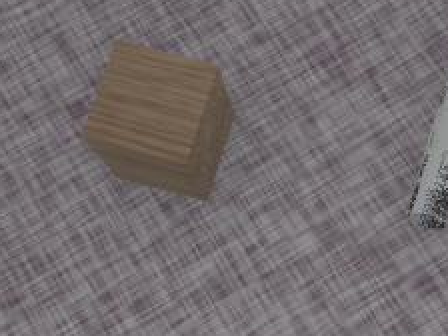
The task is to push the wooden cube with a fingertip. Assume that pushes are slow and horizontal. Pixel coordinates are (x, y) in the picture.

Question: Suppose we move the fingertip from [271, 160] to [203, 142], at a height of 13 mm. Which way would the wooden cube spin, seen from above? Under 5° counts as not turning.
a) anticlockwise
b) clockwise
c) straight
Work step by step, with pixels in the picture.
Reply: In the picture, it goes mostly left.
The center of mass is at [164, 125]. Projected to the push's height, it's at [168, 132].
The push's line passes through the center of mass.
Pushing left, through the center of mass, slides it with almost no turn.
Answer: c
